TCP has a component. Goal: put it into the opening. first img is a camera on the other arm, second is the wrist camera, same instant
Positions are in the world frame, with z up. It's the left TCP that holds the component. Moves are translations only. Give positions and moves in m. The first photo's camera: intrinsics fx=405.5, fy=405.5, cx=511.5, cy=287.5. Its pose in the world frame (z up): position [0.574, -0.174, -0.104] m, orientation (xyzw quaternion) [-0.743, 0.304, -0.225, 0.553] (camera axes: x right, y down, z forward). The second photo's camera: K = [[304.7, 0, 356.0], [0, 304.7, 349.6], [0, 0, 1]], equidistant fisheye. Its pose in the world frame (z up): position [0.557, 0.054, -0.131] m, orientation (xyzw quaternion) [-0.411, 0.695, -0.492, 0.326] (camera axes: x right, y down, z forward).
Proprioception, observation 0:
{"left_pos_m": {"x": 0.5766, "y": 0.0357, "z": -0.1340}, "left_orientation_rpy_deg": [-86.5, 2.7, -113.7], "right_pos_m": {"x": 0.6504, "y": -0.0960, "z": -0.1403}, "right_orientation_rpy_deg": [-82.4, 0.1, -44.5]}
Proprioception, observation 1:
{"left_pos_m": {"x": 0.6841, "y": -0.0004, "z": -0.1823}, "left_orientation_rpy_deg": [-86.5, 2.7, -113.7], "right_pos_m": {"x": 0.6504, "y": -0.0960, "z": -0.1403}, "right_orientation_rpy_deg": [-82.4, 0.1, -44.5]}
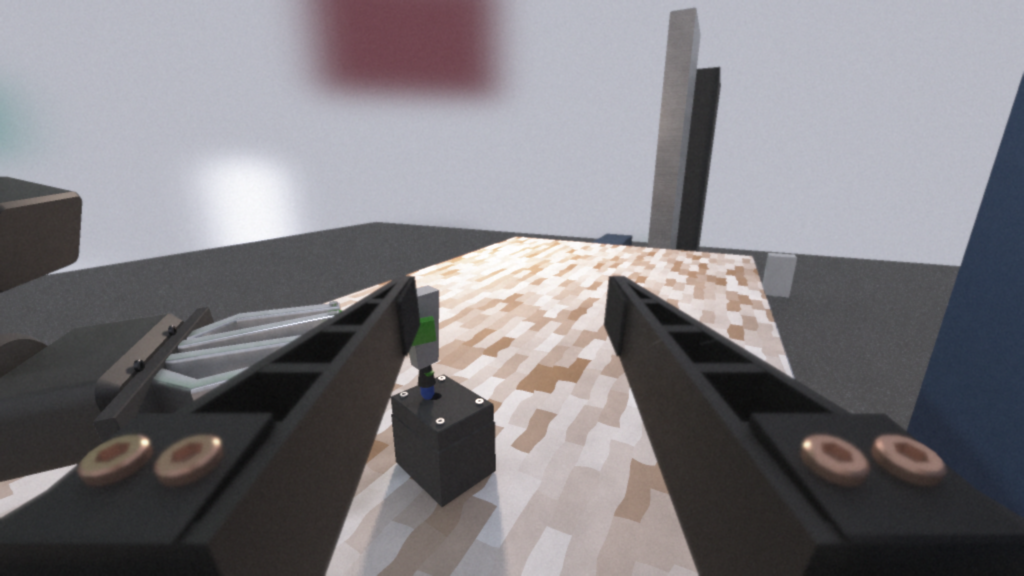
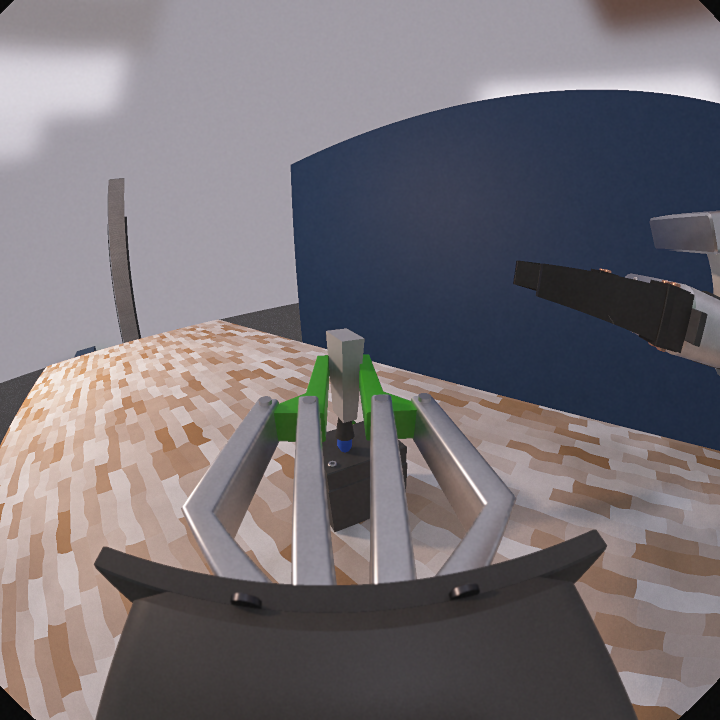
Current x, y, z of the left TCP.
{"x": 0.6841, "y": -0.0004, "z": -0.1823}

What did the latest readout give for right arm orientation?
[-82.4, 0.1, -44.5]

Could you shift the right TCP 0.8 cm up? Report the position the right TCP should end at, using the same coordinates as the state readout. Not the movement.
{"x": 0.6504, "y": -0.0960, "z": -0.1323}

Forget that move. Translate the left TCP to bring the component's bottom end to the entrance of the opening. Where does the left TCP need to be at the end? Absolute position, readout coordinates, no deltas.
{"x": 0.6875, "y": -0.0021, "z": -0.1826}
